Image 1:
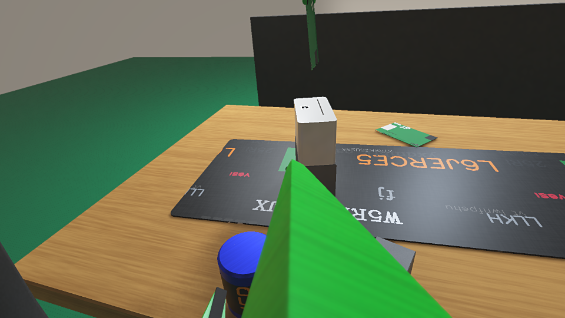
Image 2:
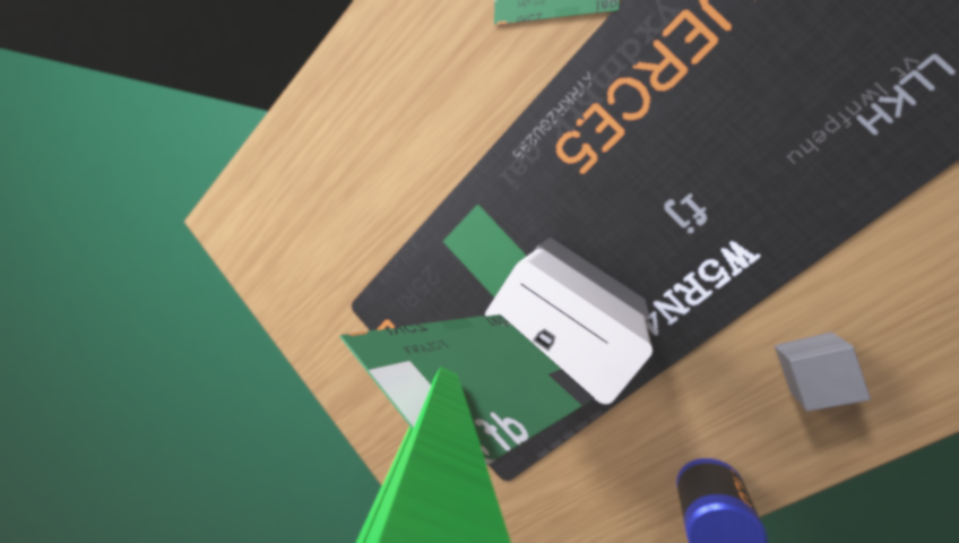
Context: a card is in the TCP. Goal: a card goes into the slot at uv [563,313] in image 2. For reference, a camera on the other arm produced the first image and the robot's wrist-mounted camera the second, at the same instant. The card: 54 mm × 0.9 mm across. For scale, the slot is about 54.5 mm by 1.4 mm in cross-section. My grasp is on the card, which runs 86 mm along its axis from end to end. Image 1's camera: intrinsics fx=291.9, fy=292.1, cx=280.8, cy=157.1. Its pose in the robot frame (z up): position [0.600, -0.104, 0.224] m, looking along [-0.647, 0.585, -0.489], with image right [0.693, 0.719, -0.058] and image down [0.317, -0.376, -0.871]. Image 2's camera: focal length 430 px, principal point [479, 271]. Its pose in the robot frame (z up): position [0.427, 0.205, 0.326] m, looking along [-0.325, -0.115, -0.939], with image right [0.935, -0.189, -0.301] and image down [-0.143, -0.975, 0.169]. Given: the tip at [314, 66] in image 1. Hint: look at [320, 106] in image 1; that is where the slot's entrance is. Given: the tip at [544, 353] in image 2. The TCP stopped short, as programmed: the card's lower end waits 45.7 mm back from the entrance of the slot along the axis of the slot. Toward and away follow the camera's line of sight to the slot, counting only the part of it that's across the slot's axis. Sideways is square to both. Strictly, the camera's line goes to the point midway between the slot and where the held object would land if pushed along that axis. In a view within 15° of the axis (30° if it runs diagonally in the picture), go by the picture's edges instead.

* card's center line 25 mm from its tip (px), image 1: [312, 42]
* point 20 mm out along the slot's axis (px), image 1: [320, 89]
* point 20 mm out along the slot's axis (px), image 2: [558, 324]
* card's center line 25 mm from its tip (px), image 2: [512, 362]
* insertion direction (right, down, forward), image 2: [0.30, -0.17, 0.94]
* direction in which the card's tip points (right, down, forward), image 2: [0.59, 0.01, 0.81]
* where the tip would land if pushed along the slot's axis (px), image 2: [557, 323]
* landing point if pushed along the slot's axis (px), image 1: [314, 106]

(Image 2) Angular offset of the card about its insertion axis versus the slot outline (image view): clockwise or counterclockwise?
counterclockwise

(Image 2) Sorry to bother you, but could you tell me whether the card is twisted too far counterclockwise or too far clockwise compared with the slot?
Counterclockwise

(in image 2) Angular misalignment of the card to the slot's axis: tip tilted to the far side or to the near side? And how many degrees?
1 deg to the far side

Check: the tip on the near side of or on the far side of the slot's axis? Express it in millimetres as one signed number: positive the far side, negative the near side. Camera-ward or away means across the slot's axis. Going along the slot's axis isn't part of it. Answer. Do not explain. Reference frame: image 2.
6.2

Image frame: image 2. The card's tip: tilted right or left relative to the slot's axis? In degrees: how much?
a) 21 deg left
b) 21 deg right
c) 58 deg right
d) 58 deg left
b

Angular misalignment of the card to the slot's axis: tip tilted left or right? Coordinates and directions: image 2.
right
